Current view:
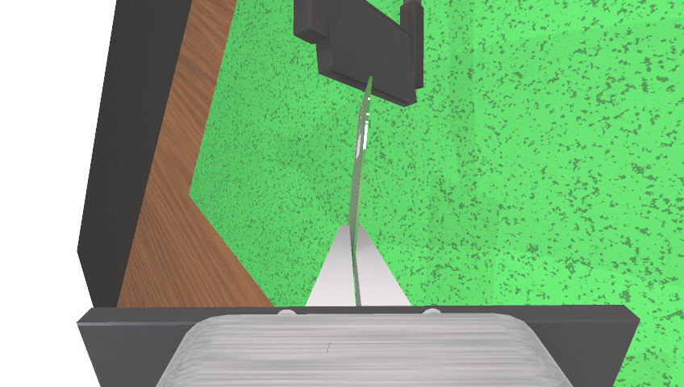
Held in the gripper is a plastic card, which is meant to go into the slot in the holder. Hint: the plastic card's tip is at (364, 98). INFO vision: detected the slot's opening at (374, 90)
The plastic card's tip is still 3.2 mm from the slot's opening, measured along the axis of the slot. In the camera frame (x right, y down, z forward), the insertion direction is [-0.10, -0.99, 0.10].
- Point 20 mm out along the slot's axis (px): (379, 135)
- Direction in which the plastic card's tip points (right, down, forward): [0.09, -1.00, 0.00]
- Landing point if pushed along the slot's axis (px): (363, 90)
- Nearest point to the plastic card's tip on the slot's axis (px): (375, 97)
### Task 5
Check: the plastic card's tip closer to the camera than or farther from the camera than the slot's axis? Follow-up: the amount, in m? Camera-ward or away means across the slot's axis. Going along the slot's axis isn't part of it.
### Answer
Closer, 0.0010 m
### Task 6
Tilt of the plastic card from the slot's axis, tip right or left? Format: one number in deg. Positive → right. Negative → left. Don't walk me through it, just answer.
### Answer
12
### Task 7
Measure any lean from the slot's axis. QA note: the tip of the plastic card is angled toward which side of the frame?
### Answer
Right
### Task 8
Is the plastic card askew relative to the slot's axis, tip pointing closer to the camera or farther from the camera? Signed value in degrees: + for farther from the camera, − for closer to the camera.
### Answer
-5
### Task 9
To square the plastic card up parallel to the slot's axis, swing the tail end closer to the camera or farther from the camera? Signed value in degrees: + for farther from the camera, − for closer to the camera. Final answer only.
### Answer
-5
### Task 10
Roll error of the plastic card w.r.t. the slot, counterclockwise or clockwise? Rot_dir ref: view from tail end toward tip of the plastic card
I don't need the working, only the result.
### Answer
Clockwise
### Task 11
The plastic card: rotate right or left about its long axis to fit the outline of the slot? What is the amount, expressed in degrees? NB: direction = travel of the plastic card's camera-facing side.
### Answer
Left, 43 deg
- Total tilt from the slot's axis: 13 deg
